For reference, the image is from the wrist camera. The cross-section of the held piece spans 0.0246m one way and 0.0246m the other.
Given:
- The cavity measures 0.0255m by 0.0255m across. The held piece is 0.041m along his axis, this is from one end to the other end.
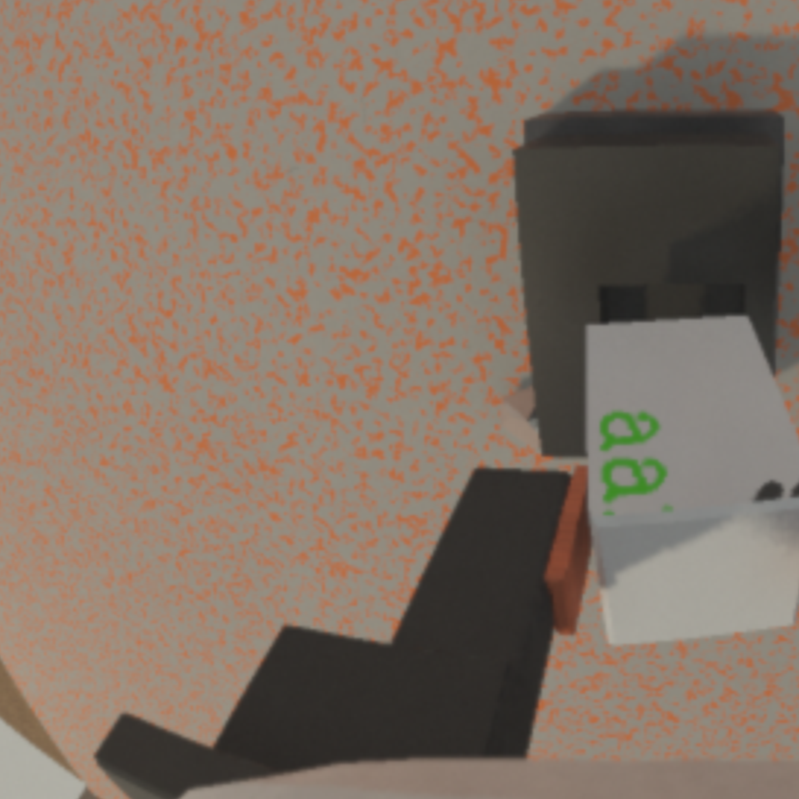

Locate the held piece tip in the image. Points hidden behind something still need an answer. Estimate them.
(668, 383)

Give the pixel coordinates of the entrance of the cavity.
(672, 351)

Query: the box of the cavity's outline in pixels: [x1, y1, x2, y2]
[598, 284, 745, 413]

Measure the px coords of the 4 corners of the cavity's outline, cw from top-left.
(598, 284), (745, 284), (741, 413), (606, 412)

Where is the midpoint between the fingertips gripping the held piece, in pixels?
(696, 494)

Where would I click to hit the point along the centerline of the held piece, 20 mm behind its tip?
(683, 466)

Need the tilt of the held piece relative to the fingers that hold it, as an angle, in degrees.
12

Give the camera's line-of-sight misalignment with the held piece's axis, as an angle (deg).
36

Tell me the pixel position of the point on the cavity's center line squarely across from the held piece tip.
(670, 383)

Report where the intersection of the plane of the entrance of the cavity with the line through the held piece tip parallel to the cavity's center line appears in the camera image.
(670, 351)

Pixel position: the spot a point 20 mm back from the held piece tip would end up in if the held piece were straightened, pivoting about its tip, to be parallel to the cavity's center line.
(662, 450)

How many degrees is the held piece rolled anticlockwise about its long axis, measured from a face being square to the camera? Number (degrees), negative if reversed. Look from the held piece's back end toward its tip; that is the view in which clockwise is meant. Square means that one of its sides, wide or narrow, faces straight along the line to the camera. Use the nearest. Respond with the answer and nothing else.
-8

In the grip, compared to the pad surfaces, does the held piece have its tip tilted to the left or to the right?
left

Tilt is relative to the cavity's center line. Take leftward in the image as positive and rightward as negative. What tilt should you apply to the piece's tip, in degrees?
-9°

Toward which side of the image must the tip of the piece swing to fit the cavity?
Right

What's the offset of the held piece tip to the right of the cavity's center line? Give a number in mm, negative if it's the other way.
-0.3

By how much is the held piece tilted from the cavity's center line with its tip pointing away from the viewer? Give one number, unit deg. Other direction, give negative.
-8

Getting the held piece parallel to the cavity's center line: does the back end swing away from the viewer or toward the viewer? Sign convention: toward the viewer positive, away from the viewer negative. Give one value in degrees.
8
